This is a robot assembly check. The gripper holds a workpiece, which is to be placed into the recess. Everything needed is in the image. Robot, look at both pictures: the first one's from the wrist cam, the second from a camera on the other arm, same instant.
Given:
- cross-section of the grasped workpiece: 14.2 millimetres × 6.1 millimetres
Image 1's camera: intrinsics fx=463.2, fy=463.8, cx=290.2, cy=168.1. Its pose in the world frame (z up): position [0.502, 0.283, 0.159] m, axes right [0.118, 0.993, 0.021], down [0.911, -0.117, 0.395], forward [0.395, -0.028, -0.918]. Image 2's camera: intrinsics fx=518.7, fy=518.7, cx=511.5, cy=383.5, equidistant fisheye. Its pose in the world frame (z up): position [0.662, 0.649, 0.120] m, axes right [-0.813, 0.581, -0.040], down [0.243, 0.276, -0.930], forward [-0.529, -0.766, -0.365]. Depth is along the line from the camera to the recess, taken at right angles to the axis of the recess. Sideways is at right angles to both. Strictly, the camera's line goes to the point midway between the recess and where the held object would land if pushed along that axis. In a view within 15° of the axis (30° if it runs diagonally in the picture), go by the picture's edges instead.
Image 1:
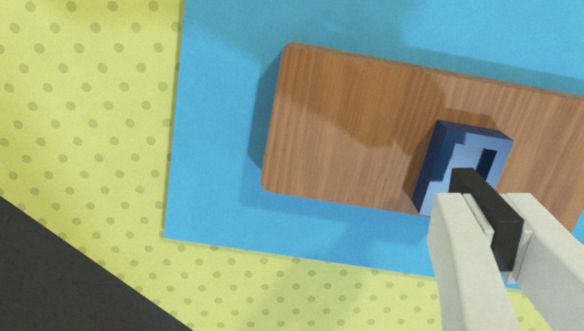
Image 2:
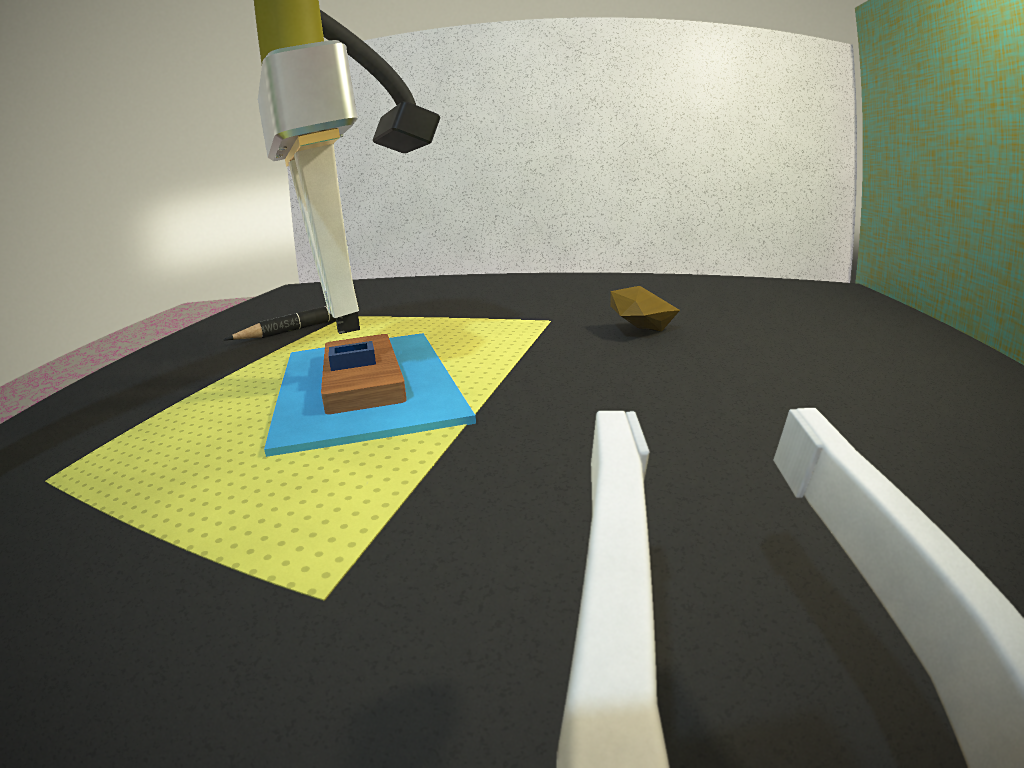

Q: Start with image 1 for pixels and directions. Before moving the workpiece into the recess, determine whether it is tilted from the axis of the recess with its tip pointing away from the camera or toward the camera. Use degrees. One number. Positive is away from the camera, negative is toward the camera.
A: -1.2
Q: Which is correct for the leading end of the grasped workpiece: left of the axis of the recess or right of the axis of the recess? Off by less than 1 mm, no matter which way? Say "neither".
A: Left
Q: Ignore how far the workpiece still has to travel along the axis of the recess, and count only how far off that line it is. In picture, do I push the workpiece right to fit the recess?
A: Yes
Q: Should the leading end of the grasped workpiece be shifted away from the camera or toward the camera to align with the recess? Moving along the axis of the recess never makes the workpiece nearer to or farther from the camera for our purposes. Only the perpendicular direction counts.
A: Away
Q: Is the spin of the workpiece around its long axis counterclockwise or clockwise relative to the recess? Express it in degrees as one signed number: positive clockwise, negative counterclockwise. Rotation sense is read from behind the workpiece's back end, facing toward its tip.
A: -10.6
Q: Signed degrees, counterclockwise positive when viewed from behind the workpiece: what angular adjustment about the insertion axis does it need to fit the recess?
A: -10.6
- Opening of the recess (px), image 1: (465, 178)
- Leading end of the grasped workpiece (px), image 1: (458, 189)
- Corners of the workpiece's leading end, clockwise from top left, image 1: (451, 167), (472, 167), (464, 210), (444, 210)
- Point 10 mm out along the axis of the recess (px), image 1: (477, 192)
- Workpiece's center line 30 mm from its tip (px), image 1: (505, 246)
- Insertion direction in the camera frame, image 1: [-0.02, -0.40, 0.92]
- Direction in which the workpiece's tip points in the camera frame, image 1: [-0.04, -0.41, 0.91]
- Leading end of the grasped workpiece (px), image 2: (348, 331)
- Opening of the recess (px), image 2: (350, 348)
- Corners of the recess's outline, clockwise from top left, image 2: (334, 347), (366, 343), (367, 348), (334, 353)
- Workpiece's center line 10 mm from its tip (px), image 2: (346, 316)
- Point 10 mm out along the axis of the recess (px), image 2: (348, 333)
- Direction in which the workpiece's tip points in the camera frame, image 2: [0.04, 0.92, 0.39]
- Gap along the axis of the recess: 10.0 mm
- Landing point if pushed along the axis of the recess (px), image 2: (350, 345)
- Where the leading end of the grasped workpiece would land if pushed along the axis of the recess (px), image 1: (446, 175)
